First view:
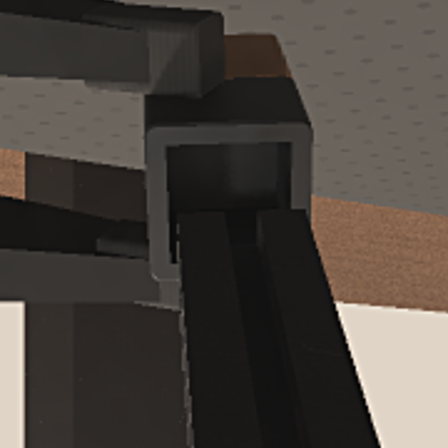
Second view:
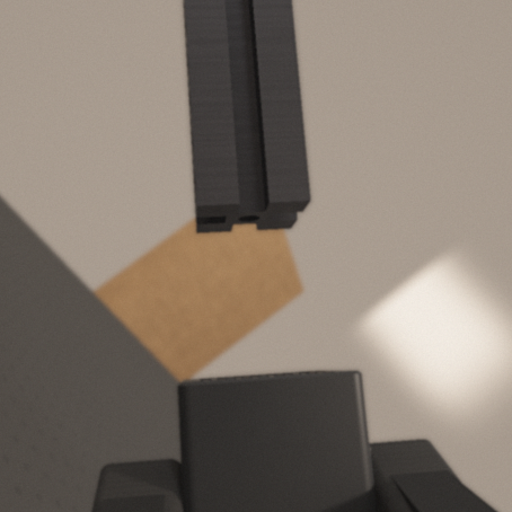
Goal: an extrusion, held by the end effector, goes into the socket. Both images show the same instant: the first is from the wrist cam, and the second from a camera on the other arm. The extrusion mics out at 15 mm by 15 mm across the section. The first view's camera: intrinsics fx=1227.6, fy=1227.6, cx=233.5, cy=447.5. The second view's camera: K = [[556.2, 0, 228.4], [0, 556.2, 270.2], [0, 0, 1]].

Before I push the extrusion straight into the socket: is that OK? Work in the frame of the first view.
Yes. It's lined up and straight, so guide it straight in.
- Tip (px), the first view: (241, 270)
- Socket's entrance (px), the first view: (229, 203)
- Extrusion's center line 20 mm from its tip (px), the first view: (254, 346)
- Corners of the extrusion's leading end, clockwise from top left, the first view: (176, 212), (305, 208), (302, 324), (180, 329)
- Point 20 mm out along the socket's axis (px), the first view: (240, 263)
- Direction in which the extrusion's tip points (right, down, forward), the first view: [-0.07, -0.53, 0.85]
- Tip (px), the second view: (248, 218)
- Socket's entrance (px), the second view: (260, 375)
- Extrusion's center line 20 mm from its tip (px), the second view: (239, 88)
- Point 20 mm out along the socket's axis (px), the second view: (249, 232)
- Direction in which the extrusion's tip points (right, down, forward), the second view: [0.07, 0.98, -0.17]
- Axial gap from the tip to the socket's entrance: 22.0 mm
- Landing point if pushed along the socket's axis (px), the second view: (260, 375)
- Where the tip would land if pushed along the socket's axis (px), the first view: (229, 203)
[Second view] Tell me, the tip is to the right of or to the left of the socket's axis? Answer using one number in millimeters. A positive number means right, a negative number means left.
0.0
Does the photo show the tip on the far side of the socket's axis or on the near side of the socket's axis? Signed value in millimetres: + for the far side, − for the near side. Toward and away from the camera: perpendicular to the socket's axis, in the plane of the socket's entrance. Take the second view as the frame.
0.0
